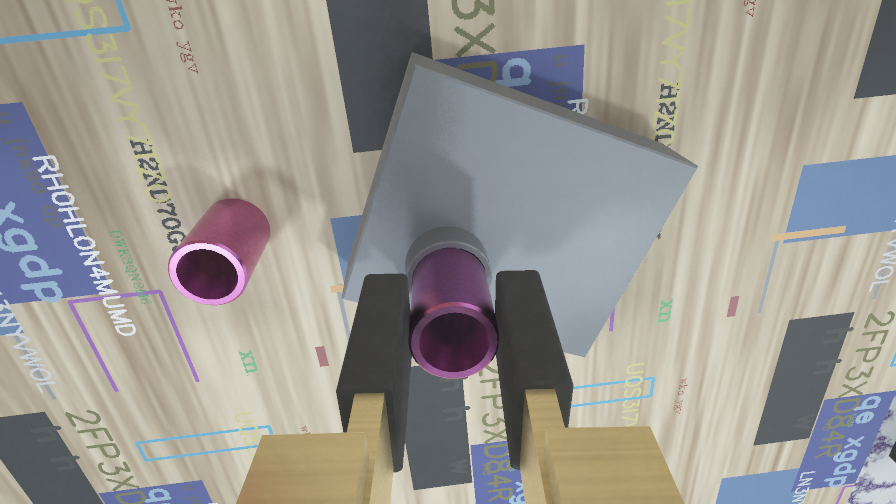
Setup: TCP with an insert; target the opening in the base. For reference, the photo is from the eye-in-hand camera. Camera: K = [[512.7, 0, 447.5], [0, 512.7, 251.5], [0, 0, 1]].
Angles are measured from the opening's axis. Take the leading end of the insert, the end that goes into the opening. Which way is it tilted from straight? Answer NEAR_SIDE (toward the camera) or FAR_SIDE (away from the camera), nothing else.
FAR_SIDE

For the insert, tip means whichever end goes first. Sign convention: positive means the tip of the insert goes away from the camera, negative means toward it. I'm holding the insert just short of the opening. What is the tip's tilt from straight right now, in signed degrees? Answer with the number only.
4

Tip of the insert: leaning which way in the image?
Right

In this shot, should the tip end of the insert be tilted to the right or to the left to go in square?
It should be tilted to the left.

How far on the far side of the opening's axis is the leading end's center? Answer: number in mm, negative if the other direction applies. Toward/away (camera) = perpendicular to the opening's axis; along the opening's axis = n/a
0.0

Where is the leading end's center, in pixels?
(449,282)

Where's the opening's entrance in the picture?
(449,280)

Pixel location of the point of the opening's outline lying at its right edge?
(486,274)

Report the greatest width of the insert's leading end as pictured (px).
74 px

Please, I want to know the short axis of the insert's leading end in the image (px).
66 px

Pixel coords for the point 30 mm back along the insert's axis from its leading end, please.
(454,342)

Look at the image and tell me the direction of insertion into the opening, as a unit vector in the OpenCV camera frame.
[-0.09, -0.47, 0.88]

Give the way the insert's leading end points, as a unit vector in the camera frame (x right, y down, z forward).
[-0.03, -0.41, 0.91]

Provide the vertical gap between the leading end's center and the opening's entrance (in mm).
1.0 mm

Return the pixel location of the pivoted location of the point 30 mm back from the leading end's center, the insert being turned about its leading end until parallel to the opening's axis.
(461,350)

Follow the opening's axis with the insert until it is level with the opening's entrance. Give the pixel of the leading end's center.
(449,280)

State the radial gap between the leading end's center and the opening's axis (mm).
0.0 mm
